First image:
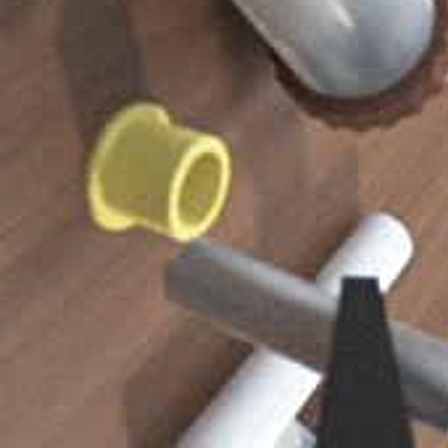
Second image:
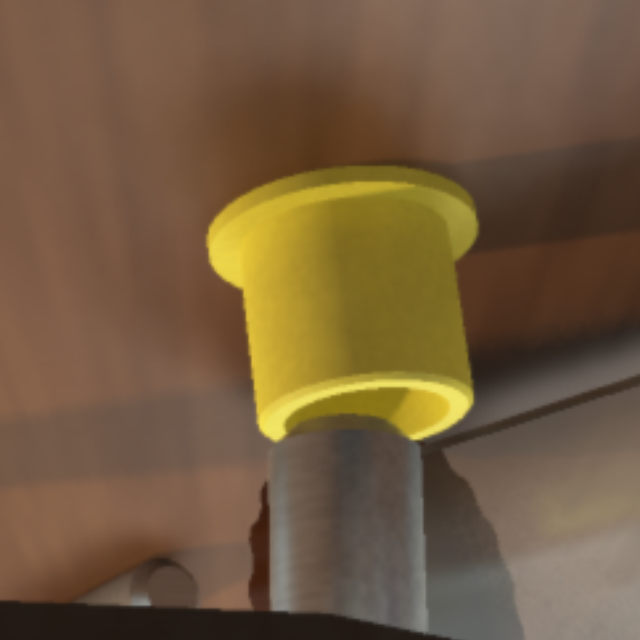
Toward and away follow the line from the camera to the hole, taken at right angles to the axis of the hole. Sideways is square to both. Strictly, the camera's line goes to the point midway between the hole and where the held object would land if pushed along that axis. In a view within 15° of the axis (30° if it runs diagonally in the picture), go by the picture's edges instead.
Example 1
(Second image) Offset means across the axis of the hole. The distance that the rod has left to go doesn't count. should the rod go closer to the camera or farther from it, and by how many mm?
farther from the camera, 12.1 mm

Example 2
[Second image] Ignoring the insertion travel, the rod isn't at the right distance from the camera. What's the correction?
Move it farther from the camera.

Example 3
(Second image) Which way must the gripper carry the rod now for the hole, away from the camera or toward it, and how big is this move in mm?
Away from the camera, 12.1 mm.

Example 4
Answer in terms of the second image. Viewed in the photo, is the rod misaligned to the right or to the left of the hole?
Left

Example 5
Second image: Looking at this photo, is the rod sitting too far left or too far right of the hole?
It's sitting too far left.

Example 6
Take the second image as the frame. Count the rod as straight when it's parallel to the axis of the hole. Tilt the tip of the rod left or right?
Left
